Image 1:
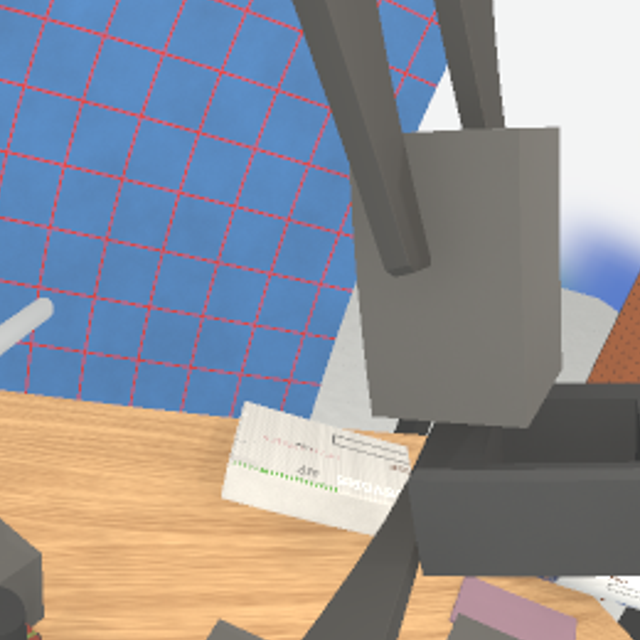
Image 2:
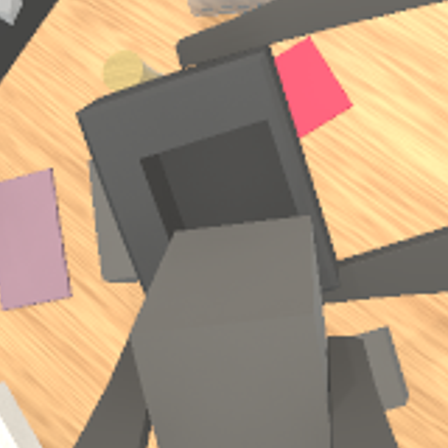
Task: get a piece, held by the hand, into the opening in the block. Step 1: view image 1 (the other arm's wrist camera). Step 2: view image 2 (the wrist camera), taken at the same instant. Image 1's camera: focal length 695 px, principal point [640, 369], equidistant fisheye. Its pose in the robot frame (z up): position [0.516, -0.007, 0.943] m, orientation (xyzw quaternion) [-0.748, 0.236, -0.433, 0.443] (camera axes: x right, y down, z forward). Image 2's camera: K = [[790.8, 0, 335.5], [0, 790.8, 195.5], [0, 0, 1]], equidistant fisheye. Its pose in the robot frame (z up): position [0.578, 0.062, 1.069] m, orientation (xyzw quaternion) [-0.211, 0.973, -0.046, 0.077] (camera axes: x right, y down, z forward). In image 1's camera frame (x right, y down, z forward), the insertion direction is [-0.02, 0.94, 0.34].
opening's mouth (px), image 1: [566, 427]
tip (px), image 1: [472, 391]
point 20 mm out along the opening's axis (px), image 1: [564, 335]
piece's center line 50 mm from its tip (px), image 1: [461, 137]
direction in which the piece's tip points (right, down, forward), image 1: [-0.02, 0.94, 0.34]
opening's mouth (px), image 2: [223, 202]
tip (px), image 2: [252, 286]
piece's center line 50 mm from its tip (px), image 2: [236, 400]
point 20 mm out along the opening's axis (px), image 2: [215, 230]
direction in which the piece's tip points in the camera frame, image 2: [-0.04, -0.28, 0.96]
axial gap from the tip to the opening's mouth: 8.8 mm
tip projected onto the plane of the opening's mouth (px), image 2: [254, 272]
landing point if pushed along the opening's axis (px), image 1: [475, 431]
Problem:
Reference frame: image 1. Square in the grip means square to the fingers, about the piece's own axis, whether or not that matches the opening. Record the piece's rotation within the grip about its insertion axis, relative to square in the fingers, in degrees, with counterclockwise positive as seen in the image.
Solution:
+8°
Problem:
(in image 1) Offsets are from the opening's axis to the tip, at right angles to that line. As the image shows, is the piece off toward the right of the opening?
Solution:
No
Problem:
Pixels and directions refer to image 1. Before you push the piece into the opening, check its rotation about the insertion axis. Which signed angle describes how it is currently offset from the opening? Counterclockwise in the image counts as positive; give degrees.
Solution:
-10°
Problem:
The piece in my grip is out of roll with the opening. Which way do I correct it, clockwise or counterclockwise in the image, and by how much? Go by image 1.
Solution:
Counterclockwise, by 10°.
